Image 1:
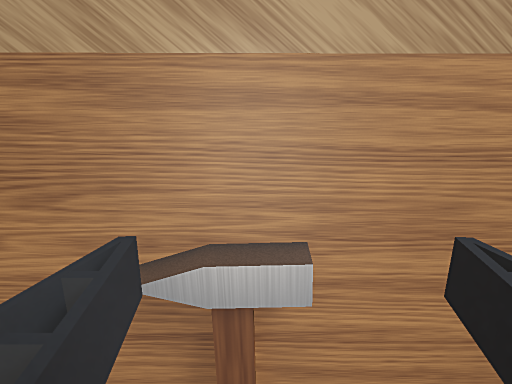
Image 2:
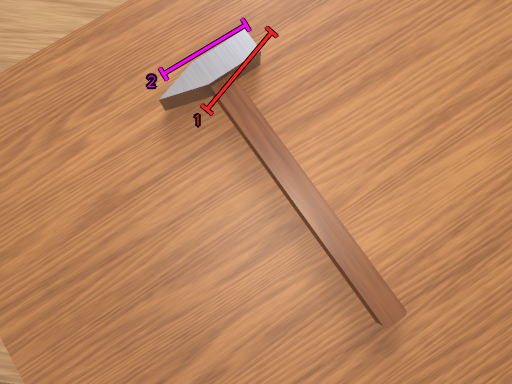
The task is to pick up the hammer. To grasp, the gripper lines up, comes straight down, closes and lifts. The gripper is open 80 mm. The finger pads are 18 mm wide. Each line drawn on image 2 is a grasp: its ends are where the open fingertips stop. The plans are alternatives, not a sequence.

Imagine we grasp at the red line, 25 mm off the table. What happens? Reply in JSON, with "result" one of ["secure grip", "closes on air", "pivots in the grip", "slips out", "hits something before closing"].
{"result": "closes on air"}

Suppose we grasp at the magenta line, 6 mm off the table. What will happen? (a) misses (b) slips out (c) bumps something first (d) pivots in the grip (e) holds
a
